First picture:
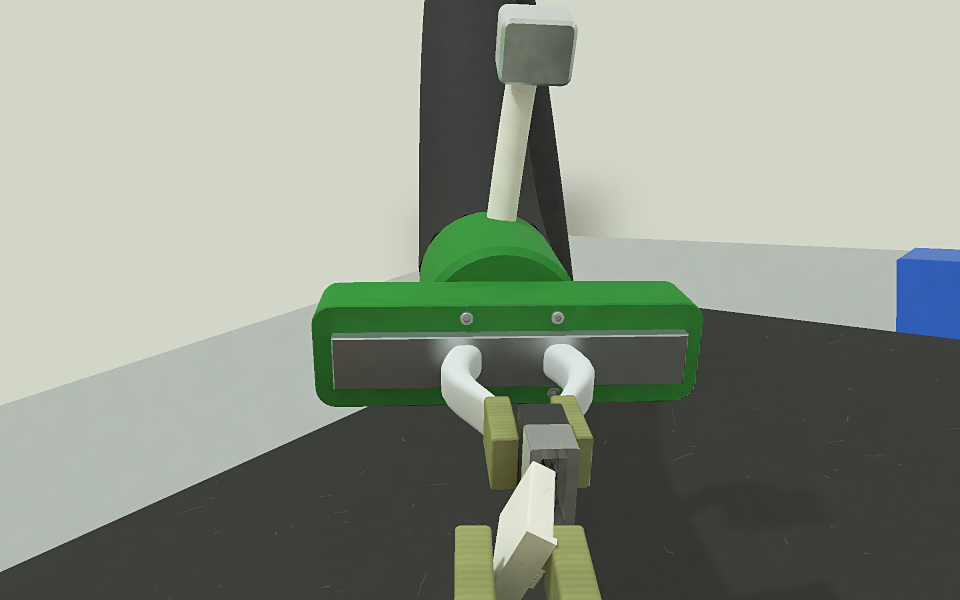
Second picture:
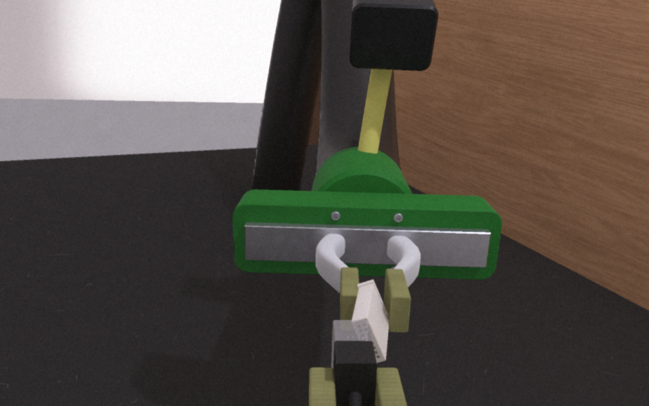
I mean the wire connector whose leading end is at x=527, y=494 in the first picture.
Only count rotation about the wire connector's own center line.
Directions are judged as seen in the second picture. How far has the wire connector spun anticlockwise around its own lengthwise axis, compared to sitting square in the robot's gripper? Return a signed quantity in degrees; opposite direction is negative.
24
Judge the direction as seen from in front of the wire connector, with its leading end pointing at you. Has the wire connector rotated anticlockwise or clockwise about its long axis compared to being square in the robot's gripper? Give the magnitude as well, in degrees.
24 degrees anticlockwise
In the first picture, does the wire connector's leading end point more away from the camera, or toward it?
Away
